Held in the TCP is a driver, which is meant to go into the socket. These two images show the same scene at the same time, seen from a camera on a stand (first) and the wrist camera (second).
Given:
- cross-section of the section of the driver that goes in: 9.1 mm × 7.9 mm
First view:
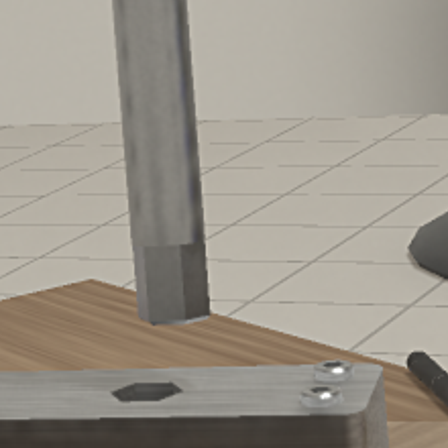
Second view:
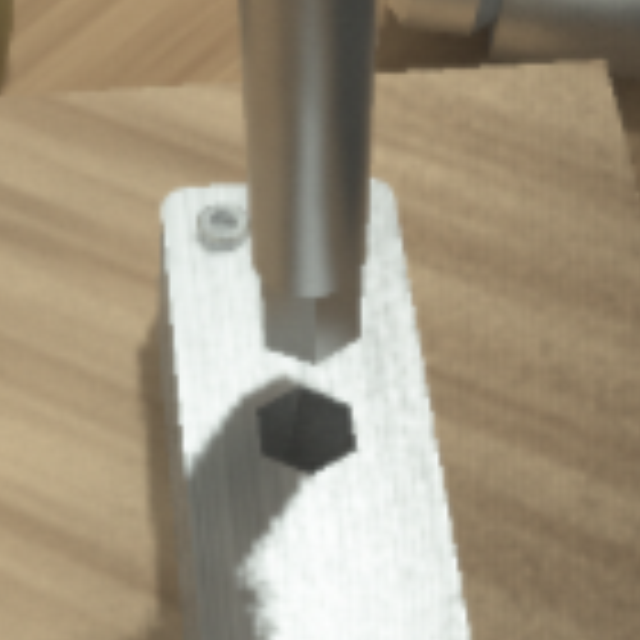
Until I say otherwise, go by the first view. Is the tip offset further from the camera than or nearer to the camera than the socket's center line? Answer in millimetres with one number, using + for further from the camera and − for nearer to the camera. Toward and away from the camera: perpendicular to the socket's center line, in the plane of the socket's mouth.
-0.8

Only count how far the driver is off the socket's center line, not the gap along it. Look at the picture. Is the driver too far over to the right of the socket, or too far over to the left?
right

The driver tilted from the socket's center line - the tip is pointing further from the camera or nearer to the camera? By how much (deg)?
6° nearer

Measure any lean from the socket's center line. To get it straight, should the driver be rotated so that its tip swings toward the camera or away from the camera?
Away from the camera

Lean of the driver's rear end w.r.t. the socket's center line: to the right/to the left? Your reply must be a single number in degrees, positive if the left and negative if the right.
-1

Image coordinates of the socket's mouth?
(146, 391)

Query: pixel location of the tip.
(174, 320)

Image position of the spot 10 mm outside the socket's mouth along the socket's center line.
(138, 315)

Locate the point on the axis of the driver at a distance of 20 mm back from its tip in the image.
(162, 162)

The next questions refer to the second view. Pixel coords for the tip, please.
(309, 325)

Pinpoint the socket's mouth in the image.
(306, 429)

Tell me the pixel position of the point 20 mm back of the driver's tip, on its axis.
(308, 167)

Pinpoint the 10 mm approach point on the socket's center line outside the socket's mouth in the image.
(319, 362)

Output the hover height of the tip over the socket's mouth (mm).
9.2

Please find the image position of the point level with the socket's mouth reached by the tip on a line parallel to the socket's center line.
(298, 388)

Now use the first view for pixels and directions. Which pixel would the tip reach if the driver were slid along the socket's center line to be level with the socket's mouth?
(181, 390)
